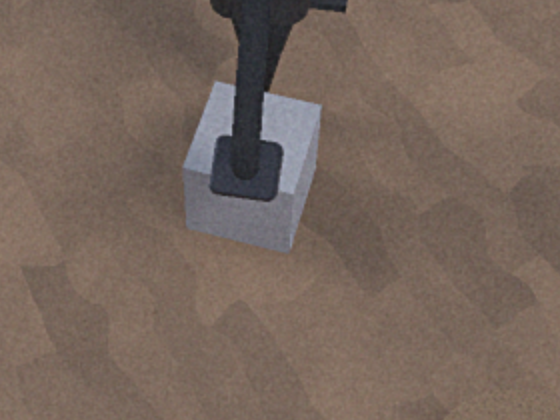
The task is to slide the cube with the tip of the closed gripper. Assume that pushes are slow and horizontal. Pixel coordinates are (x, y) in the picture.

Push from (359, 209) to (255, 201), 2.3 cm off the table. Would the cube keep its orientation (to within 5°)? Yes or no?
No
